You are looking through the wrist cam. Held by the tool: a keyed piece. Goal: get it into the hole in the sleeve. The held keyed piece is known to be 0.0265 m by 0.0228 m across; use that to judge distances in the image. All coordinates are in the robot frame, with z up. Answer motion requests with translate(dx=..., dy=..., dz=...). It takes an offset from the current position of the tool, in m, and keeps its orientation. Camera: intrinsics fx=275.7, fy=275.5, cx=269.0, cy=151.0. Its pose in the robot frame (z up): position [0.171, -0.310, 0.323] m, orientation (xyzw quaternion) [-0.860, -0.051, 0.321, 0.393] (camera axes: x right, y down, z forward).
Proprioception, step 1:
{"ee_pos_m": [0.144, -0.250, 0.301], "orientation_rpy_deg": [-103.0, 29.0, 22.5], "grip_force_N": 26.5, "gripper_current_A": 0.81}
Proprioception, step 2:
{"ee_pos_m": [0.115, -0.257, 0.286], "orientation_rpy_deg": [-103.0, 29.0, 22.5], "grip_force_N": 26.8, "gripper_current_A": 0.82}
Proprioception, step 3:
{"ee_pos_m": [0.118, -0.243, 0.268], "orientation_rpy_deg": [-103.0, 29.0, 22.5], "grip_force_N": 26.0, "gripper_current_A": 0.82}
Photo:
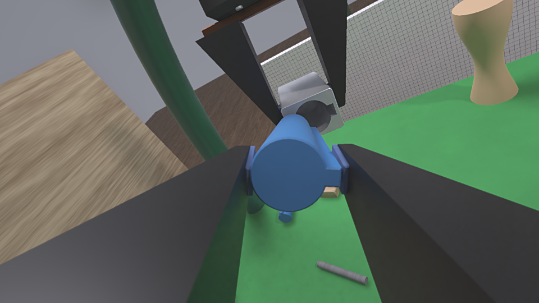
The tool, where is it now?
[0.118, -0.243, 0.268]
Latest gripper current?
0.82 A
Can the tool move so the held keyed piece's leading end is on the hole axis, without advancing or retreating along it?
translate(dx=0.014, dy=0.007, dz=-0.003)
